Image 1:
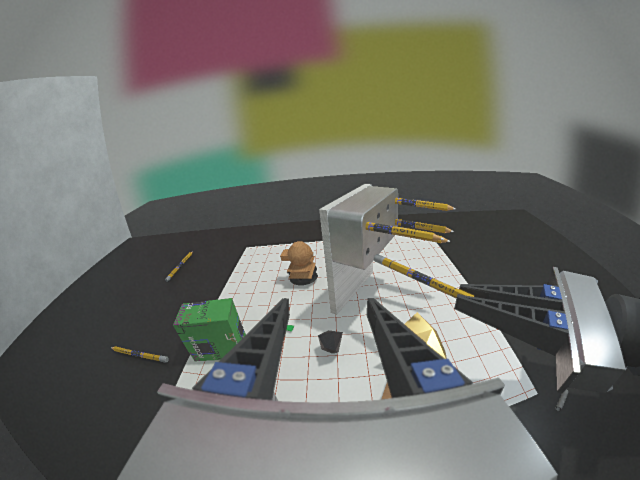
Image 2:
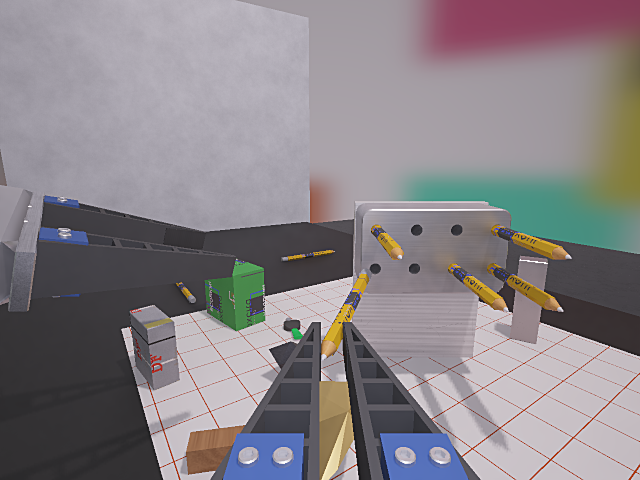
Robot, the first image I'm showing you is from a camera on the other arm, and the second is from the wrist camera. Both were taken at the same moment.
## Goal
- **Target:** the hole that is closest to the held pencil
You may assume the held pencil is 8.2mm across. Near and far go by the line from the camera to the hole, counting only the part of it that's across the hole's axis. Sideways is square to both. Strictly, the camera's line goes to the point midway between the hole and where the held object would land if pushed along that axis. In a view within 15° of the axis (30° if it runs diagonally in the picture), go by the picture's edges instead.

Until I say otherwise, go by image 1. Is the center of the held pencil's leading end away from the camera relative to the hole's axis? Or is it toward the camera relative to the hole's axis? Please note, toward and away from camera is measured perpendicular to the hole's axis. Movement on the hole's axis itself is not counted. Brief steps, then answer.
Image 1: leading end at (375, 257), hole at (367, 251)
Image 2: leading end at (366, 273), hole at (375, 268)
Let g be the gap along the axis, d the offset away from image 1's camera, and s the offset downward in image 1
s ≈ 4.2 mm
In image 1 it looks 9.1 mm out along the axis: 0.92 g + 0.38 d = 9.1
In image 2 it looks 0.1 mm out along the axis: 0.33 g + 0.83 d + 0.46 s = 0.1
Solving: g = 12.9 mm, d = -7.3 mm
Answer: Toward
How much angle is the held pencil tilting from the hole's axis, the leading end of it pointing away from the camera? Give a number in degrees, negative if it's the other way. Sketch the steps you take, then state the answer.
If it were straight, the held pencil would be seen about 69° from end-on
It's seen about 56° from end-on
Its tail end leans 69 - 56 = 13° toward the camera, so its leading end points away from the camera
Answer: +13
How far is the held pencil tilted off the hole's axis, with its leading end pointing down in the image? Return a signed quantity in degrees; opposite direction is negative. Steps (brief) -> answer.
Leading end at (375, 257)
50 mm back along its center line: (416, 275)
If it were straight, that would be at (422, 267)
The difference has a component of 8.6 px down in the image
At about 1.08 px/mm, that's 8.6 / 1.08 = 8.0 mm
Its tail end leans asin(8.0 / 50) = 9° that way, so its leading end points up in the image
Answer: -9
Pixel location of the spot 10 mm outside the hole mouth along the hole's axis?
(376, 253)
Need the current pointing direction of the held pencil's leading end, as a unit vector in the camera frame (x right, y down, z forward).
[-0.62, -0.29, 0.73]
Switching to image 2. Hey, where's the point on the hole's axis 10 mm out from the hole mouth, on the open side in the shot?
(377, 272)
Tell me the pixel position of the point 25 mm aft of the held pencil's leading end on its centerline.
(360, 285)
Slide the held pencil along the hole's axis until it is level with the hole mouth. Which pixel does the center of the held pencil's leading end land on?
(364, 268)
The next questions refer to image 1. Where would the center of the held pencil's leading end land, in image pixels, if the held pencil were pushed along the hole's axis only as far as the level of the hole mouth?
(364, 254)
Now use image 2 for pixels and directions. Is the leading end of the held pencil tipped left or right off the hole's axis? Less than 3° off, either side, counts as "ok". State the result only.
Right
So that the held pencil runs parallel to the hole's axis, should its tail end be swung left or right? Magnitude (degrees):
15° right
